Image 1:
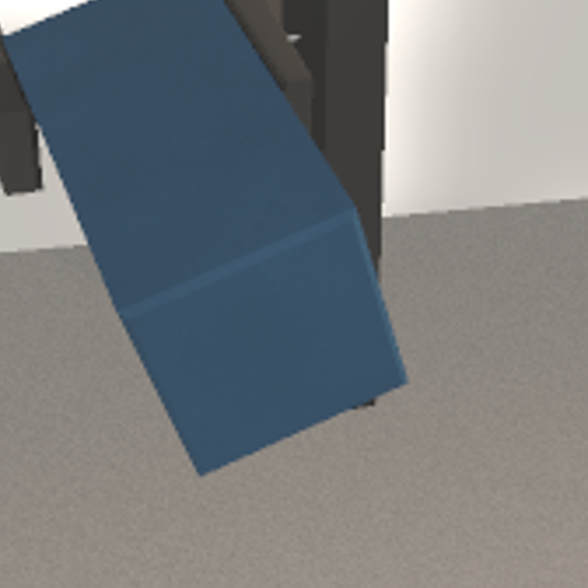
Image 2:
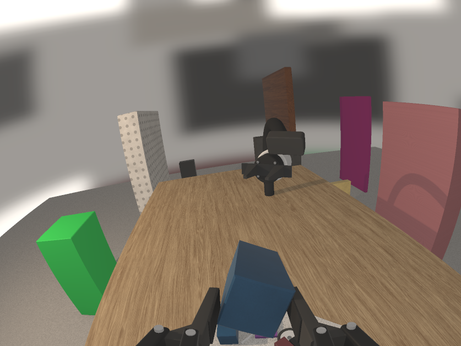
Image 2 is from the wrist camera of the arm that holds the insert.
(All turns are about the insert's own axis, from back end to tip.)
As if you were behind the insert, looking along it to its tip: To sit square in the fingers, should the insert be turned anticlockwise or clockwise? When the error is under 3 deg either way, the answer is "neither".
Anticlockwise

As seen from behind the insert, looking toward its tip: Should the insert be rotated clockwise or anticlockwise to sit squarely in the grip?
Anticlockwise

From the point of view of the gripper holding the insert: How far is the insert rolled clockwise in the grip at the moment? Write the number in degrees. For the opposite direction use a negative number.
18

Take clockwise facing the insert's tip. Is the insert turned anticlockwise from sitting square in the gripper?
Yes
